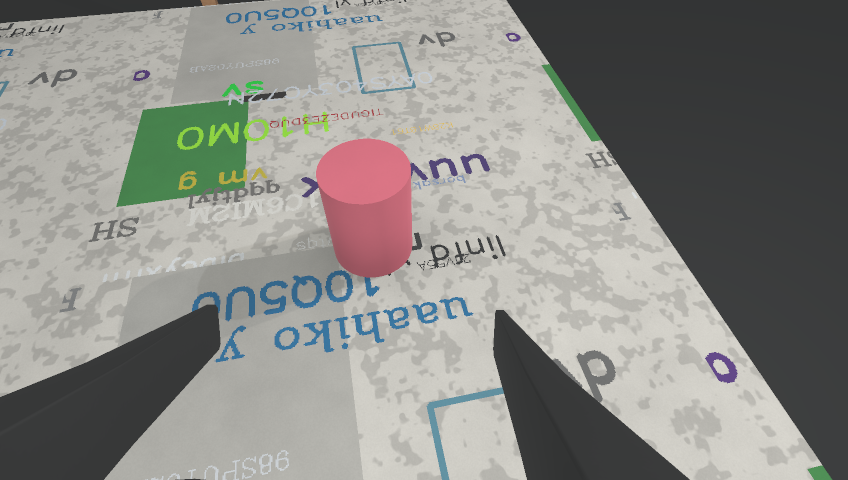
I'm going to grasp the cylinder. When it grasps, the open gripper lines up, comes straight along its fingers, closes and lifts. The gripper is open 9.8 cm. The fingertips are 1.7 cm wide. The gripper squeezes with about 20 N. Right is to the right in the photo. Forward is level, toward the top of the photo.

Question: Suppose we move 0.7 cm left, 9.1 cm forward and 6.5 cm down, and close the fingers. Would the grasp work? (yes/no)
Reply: yes
